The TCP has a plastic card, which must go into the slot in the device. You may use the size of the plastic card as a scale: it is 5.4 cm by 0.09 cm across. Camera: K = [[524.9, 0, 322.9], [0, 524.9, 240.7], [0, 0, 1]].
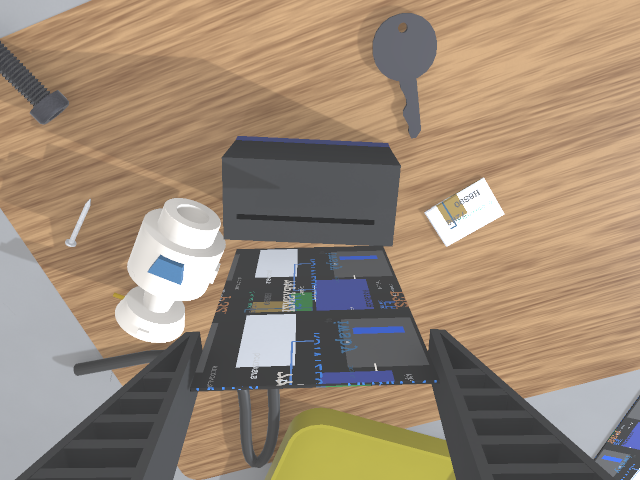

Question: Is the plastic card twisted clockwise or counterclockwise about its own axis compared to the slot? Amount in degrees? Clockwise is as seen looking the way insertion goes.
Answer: 3° counterclockwise

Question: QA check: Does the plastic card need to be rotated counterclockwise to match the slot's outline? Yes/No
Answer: No

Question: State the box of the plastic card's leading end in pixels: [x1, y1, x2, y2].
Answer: [240, 245, 379, 251]

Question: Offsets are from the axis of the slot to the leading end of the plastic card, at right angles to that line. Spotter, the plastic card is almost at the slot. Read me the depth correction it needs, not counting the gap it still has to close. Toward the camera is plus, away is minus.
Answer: +4.5 mm

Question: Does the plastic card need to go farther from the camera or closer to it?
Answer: Closer to the camera, by 4.5 mm.

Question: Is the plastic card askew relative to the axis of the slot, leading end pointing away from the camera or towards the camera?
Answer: away

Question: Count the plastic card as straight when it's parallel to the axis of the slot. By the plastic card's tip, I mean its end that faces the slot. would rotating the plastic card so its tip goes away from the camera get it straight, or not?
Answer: no

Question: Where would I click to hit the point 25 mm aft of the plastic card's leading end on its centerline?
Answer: (311,274)

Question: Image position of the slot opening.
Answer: (305,219)

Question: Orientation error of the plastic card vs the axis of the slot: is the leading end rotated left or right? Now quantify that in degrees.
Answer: 2° left

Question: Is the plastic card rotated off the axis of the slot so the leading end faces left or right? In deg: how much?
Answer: 2° left

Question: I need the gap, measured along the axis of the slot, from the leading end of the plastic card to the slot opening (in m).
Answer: 0.0190

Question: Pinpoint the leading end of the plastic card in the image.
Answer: (310,248)

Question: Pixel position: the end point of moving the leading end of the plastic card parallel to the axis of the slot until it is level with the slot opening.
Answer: (311,230)
